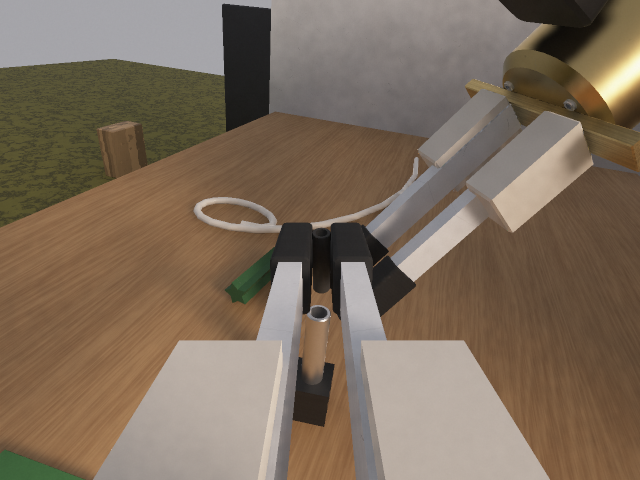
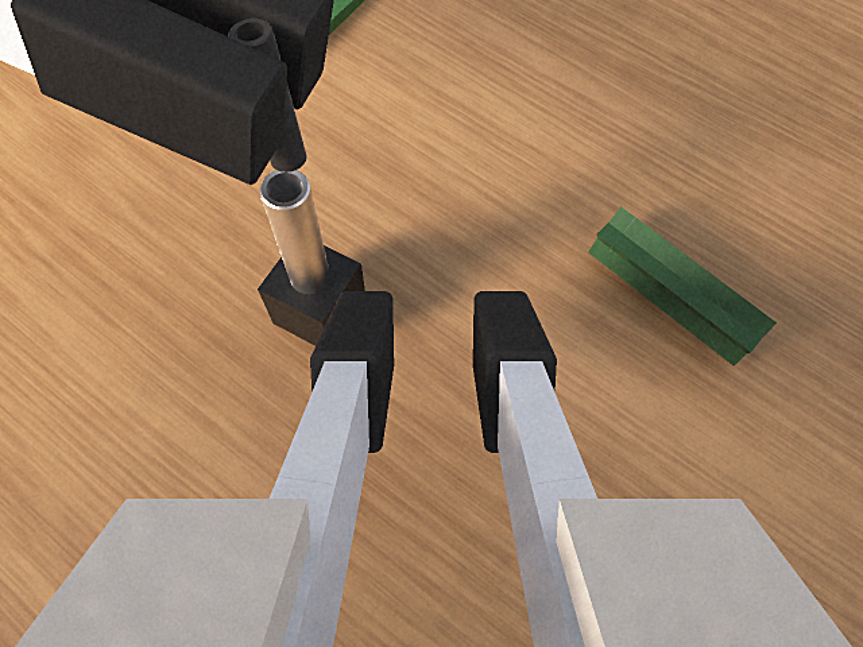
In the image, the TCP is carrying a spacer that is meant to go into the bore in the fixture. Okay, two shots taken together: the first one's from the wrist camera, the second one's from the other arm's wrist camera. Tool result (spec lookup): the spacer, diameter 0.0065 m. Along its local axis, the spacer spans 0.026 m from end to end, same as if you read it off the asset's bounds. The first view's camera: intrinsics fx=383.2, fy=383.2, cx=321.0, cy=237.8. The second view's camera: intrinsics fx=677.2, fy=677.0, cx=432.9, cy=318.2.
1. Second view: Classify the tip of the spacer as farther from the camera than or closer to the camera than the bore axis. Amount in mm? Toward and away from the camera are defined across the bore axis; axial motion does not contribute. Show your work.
The second view: tip at [288, 158], bore at [284, 187]
The first view: tip at [321, 287], bore at [318, 312]
Let g be the gap along the axis, d the offset away from the second view's camera, and s the offset to the right in the second view
s ≈ 2.1 mm
In the second view it looks 4.7 mm out along the axis: 0.59 g + 0.8 d - 0.01 s = 4.7
In the first view it looks 9.4 mm out along the axis: 0.75 g - 0.42 d + 0.5 s = 9.4
Solving: g = 10.2 mm, d = -1.6 mm
=> 1.6 mm closer

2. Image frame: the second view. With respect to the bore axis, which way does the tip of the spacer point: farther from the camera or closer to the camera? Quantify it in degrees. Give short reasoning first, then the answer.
If it were straight, the spacer would be seen about 39° from end-on
It's seen about 46° from end-on
Its upper end leans 46 - 39 = 7° farther from the camera, so its tip points closer to the camera
=> 7° closer
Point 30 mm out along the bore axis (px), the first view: [326, 247]
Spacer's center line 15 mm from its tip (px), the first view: [321, 256]
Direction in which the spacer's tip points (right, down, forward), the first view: [0.00, 0.81, 0.59]
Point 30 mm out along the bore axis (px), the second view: [250, 70]
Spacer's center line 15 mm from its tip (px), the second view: [268, 90]
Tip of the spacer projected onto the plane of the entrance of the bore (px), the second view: [297, 191]
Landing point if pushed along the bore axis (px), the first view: [319, 307]

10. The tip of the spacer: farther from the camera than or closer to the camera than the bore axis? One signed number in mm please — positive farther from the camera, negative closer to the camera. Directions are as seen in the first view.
2.7

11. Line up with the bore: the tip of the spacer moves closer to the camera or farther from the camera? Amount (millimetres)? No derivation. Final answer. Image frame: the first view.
2.7 mm closer

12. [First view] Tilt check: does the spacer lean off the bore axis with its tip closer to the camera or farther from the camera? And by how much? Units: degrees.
6° farther
